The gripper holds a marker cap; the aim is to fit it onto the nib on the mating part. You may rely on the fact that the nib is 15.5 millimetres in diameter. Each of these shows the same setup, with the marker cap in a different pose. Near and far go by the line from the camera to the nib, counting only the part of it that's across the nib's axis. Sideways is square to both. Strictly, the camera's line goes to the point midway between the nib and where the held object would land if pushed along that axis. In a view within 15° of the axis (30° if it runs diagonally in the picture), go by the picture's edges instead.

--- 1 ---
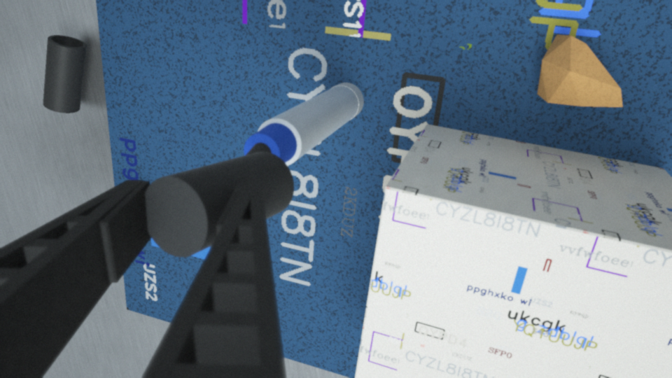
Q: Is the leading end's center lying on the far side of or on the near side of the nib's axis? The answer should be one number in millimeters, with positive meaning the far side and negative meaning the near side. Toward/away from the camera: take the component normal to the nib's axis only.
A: -3.8

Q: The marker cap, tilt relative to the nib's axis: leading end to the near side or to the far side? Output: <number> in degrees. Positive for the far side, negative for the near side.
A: -1.3

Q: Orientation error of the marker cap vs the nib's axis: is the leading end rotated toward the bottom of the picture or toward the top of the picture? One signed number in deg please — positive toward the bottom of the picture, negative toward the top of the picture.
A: 9.6

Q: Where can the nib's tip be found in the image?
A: x=249, y=160

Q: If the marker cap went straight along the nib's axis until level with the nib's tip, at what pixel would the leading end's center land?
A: x=273, y=177

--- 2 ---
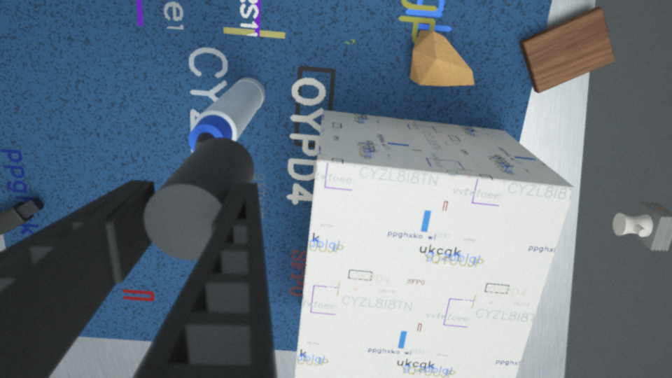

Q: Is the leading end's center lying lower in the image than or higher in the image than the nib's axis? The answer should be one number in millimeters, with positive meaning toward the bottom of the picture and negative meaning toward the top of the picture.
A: -1.3

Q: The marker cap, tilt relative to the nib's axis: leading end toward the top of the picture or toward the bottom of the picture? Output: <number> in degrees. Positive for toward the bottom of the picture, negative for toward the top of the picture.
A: 0.0

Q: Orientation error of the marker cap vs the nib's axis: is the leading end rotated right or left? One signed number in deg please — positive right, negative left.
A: 0.0

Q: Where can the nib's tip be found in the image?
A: x=200, y=148

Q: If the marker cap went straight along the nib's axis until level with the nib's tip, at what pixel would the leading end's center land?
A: x=237, y=144

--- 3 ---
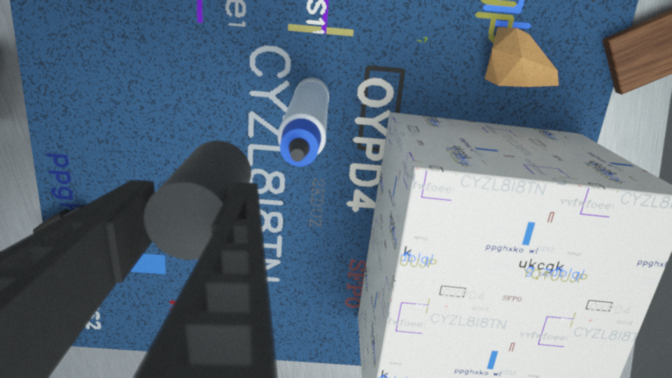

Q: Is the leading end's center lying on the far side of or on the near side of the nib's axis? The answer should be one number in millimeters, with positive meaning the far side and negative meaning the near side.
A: 13.1

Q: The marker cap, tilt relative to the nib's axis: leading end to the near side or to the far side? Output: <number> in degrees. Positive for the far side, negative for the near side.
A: 2.7

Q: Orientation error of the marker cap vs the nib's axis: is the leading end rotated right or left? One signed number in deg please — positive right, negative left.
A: -0.7

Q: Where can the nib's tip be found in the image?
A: x=297, y=155

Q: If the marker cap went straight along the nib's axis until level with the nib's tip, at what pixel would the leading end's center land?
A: x=225, y=162

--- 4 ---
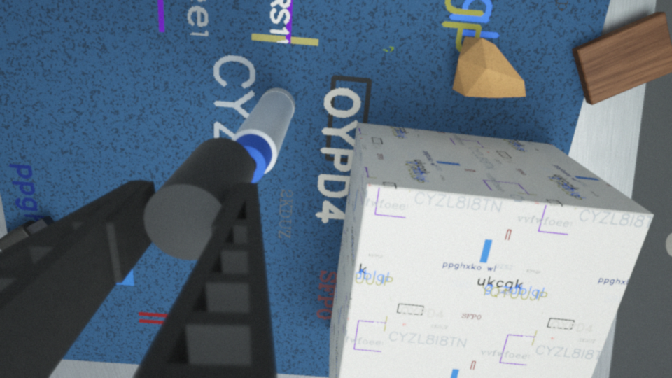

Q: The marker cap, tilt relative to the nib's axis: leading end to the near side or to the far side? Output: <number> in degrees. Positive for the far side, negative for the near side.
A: 0.0

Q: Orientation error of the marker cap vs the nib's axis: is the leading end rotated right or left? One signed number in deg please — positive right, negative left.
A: 0.0

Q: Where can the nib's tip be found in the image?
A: x=241, y=173

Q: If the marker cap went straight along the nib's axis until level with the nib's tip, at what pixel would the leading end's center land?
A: x=224, y=165

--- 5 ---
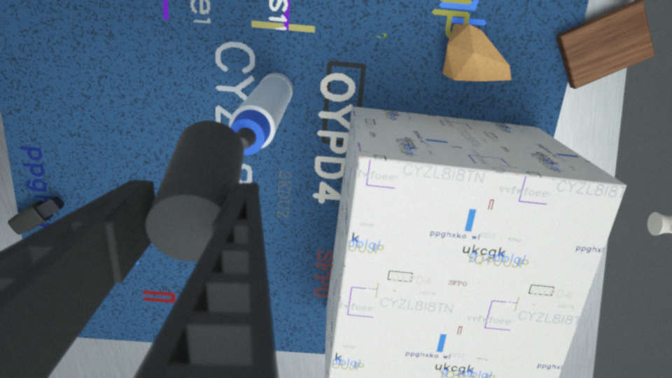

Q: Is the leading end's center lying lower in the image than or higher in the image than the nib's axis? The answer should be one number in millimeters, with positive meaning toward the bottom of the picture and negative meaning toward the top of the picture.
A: -4.0

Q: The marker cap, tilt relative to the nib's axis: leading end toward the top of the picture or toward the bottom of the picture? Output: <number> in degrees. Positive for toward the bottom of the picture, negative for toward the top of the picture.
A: -11.2

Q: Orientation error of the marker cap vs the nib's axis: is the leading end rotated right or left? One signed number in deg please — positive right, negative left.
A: -4.8

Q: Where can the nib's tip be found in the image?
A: x=241, y=144

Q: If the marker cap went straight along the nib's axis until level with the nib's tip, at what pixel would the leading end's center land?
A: x=224, y=133

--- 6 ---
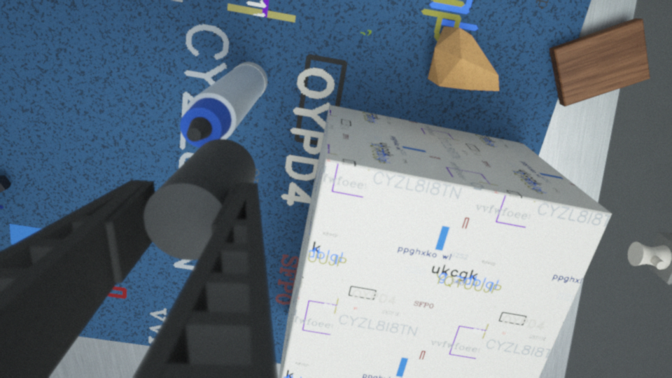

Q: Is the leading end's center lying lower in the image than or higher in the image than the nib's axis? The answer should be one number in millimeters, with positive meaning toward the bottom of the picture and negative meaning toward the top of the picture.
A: 11.1

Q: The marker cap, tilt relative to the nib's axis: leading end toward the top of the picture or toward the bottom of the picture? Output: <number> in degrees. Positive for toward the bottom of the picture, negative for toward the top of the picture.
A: 1.0

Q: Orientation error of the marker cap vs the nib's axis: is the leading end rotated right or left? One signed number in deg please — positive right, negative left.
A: 0.6

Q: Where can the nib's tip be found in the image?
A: x=193, y=134

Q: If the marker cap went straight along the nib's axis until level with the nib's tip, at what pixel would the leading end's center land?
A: x=225, y=167

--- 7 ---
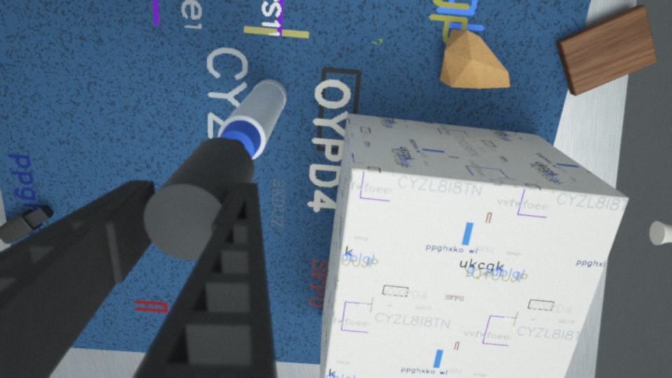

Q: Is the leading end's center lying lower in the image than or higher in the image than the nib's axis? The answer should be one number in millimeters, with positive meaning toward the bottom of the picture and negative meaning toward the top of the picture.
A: 0.0

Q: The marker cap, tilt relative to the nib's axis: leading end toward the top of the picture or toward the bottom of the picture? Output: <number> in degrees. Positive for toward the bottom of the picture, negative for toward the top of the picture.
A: 0.0

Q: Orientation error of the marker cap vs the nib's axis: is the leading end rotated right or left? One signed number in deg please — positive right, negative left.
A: 0.0

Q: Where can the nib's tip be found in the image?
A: x=230, y=156

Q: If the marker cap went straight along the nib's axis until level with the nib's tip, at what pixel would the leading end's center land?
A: x=230, y=156

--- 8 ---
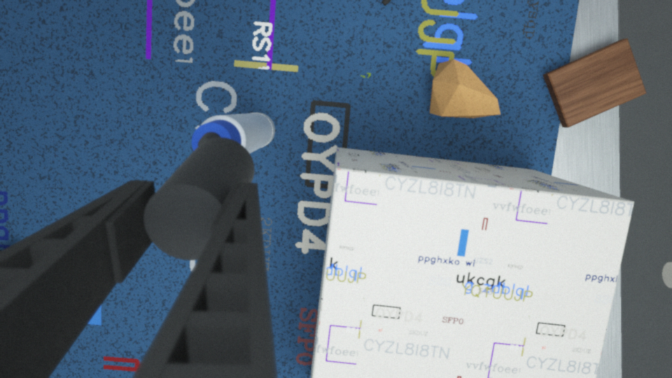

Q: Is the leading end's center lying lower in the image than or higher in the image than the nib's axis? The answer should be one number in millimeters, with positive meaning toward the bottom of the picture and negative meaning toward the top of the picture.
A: 7.3

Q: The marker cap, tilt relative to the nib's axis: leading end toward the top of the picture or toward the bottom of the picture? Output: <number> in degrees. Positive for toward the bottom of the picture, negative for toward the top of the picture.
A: -12.1

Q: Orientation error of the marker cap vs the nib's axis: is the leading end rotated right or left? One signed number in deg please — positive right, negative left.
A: -0.1

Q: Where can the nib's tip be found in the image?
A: x=204, y=144

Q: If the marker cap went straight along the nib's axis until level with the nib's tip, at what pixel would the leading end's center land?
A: x=224, y=166
